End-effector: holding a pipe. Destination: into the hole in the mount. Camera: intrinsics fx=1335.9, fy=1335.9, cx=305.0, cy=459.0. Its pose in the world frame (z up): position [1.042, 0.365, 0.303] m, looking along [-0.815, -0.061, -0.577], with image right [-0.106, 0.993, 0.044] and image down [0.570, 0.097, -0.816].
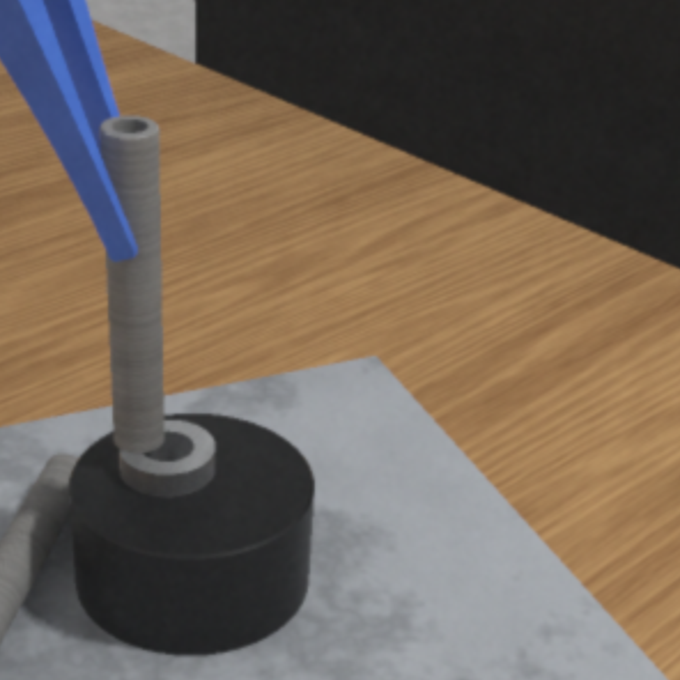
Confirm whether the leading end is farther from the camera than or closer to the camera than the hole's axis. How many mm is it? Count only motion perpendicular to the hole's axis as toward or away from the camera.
5 mm farther
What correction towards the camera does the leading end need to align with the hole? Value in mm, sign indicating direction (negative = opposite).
+5
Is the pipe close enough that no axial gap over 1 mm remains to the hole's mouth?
Yes
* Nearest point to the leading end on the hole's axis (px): [167, 445]
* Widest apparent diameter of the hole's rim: 54 px
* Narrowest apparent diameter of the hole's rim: 31 px
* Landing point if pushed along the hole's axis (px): [139, 439]
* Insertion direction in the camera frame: [-0.04, 0.82, 0.58]
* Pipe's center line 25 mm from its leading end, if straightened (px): [137, 374]
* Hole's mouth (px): [167, 446]
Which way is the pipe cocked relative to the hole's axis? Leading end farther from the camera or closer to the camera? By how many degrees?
0°
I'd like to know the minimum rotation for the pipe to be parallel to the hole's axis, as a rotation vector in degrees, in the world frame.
[0, 0, 0]
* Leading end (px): [139, 438]
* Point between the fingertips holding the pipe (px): [136, 243]
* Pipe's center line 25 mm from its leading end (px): [137, 374]
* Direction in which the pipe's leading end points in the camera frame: [-0.05, 0.81, 0.58]
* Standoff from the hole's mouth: 0 mm
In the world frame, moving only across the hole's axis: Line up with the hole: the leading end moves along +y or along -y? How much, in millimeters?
10 mm +y
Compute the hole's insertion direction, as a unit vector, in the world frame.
[0.00, 0.00, -1.00]
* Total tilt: 0°
